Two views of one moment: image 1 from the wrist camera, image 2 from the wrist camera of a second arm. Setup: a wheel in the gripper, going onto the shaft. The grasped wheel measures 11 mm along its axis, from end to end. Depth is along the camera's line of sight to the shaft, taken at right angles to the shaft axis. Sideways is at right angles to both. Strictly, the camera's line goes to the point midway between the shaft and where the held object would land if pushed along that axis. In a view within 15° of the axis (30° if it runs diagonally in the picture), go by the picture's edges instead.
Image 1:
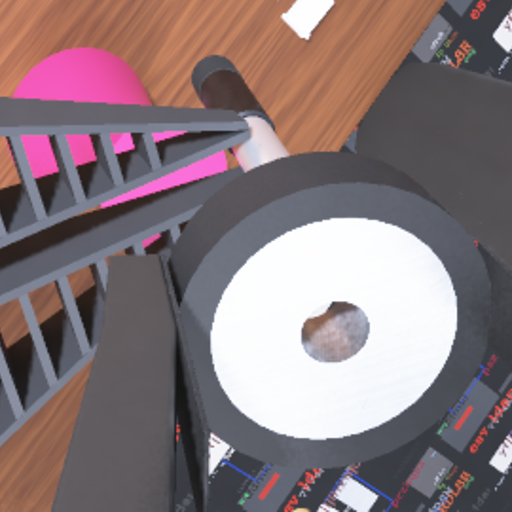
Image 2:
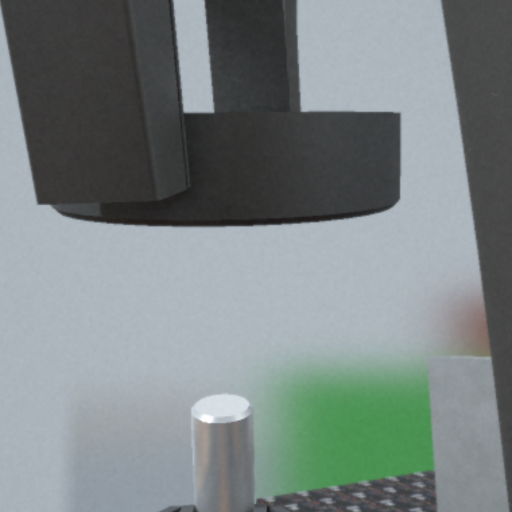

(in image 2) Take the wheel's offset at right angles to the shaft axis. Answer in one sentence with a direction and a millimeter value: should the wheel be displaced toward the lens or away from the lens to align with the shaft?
It should be displaced 4.1 mm away from the lens.
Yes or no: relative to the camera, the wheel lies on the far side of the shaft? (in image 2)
No
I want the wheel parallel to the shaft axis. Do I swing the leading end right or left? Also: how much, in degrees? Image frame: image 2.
1 deg right
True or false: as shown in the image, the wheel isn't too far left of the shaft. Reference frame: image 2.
True
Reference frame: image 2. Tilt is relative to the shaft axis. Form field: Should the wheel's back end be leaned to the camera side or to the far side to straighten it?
The back end should be leaned 2° to the camera side.
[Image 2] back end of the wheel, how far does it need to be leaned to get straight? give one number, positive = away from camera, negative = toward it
-2°
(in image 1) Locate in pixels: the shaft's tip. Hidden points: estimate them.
(281, 188)
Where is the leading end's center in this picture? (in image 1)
(309, 289)
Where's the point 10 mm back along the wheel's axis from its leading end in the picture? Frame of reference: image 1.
(331, 326)
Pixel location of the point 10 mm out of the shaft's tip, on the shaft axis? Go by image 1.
(297, 213)
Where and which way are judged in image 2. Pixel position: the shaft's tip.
(222, 405)
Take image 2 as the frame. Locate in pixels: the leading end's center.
(227, 203)
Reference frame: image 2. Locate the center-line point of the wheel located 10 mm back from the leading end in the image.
(225, 126)
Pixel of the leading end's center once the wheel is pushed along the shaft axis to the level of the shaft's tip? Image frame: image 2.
(233, 417)
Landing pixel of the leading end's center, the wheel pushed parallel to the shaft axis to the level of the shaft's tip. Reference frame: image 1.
(262, 203)
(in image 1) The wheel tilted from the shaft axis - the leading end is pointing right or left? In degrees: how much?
1 deg left
